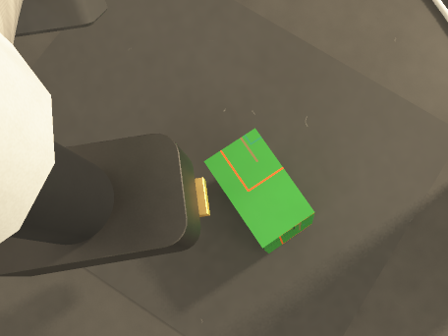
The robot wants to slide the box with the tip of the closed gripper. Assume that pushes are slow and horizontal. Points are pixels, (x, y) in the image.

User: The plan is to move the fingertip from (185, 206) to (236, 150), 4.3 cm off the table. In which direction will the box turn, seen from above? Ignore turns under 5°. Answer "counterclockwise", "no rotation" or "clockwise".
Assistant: clockwise
